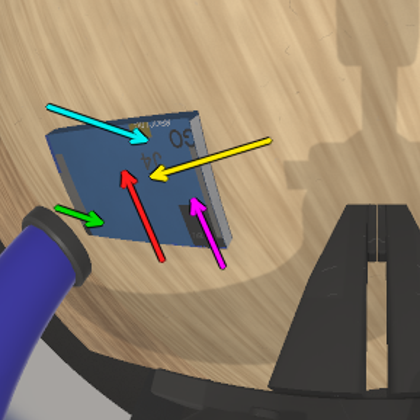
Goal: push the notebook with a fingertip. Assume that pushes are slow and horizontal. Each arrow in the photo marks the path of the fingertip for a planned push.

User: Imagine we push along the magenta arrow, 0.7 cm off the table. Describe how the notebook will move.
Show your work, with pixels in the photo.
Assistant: The push goes from (223, 266) to (193, 200).
In the photo, it goes mostly up.
The center of mass is at (127, 185).
The push's line passes right of the center of mass.
Pushing up, right of the center of mass, turns it counterclockwise.
Answer: It slides, and turns counterclockwise by about 20° (seen from above).
